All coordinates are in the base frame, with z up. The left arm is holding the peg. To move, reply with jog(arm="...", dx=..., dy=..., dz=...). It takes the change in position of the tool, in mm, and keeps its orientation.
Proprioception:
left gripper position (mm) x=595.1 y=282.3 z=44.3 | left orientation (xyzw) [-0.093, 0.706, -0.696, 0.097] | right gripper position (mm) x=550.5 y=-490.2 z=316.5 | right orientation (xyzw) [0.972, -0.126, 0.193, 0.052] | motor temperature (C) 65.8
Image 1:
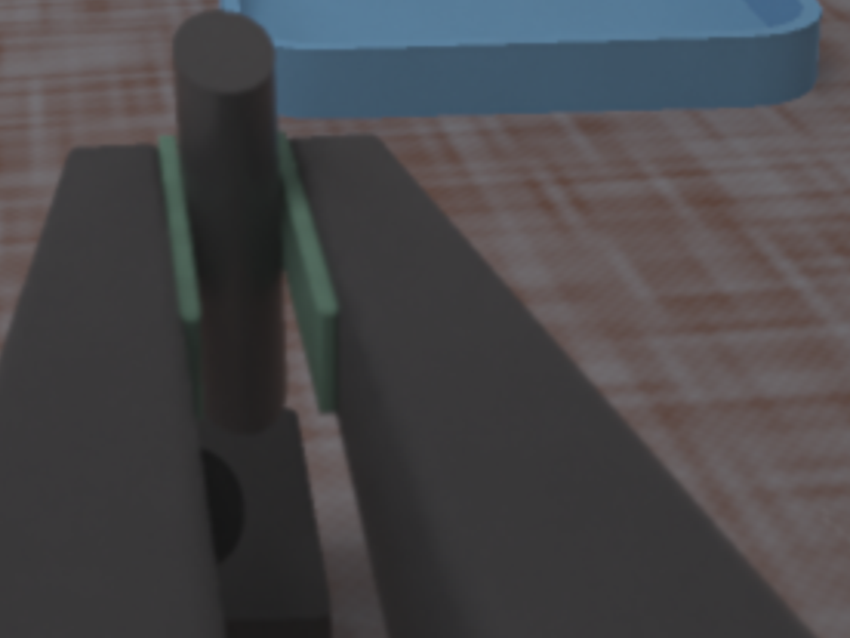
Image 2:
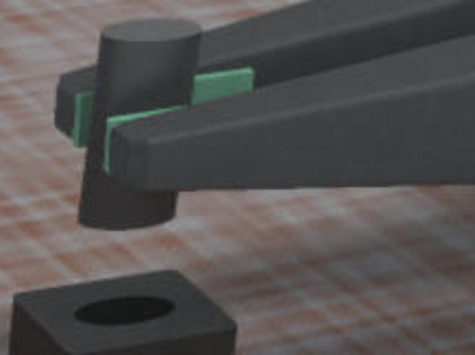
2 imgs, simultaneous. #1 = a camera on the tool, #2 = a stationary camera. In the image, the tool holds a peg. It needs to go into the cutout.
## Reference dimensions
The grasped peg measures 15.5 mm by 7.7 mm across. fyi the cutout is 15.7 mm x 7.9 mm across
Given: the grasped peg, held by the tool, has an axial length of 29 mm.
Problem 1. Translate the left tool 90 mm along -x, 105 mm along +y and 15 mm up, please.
jog(arm="left", dx=-90.0, dy=105.0, dz=15.0)
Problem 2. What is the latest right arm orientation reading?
[0.972, -0.126, 0.193, 0.052]
